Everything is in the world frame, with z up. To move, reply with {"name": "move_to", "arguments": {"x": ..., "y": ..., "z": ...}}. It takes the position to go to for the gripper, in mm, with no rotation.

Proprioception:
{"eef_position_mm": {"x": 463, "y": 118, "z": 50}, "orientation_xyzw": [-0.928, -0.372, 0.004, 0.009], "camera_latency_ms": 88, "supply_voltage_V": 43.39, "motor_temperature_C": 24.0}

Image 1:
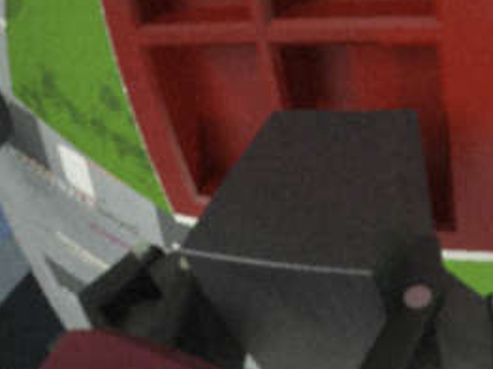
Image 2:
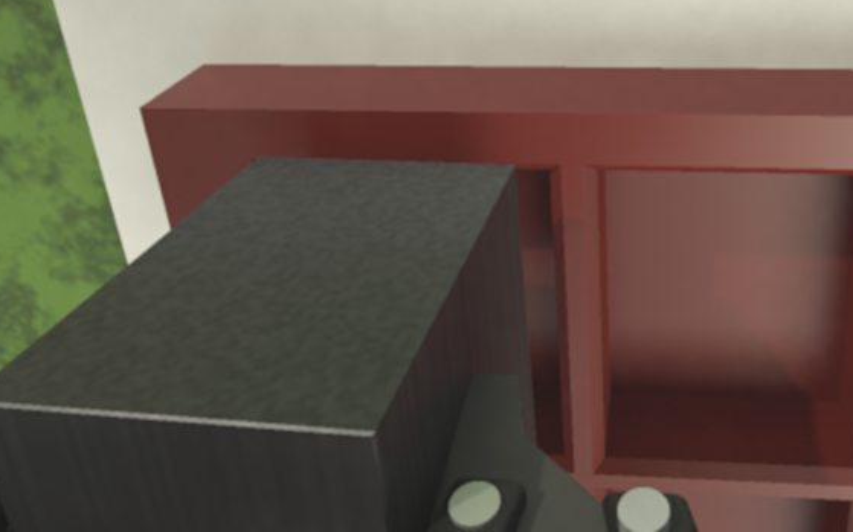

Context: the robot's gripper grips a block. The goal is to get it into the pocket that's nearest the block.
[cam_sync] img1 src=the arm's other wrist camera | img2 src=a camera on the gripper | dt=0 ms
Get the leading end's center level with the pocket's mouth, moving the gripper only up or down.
{"name": "move_to", "arguments": {"x": 463, "y": 118, "z": 42}}
